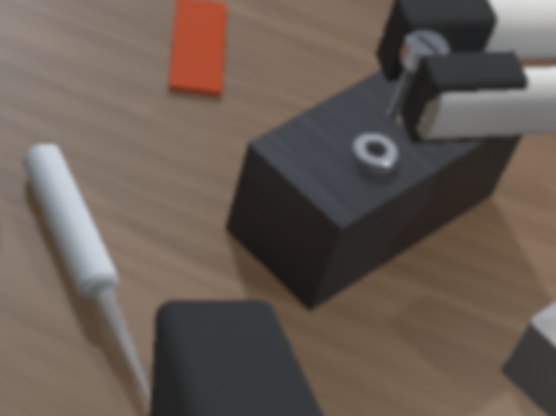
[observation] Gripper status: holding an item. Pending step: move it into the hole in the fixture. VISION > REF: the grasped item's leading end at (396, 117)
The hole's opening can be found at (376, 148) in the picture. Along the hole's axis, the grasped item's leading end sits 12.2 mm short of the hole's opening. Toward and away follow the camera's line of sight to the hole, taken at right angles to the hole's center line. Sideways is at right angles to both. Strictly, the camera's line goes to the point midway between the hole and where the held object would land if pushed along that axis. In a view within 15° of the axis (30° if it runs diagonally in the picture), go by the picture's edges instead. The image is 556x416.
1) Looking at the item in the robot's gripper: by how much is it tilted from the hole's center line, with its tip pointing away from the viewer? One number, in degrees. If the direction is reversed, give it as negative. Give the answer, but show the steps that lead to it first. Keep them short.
If it were straight, the item would be seen about 47° from end-on
It's seen about 44° from end-on
Its top leans 47 - 44 = 3° toward the viewer, so its tip points away from the viewer
Answer: 3
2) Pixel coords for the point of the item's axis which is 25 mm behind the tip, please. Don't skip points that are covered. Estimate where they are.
(426, 45)
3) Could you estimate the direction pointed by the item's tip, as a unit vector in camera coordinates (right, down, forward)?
[-0.03, 0.62, 0.79]
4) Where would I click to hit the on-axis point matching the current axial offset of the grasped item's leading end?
(388, 115)
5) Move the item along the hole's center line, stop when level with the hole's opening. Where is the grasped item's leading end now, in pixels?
(382, 150)
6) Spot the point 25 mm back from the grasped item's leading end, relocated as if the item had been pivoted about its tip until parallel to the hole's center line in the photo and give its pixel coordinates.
(425, 42)
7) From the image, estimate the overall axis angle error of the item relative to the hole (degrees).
3°
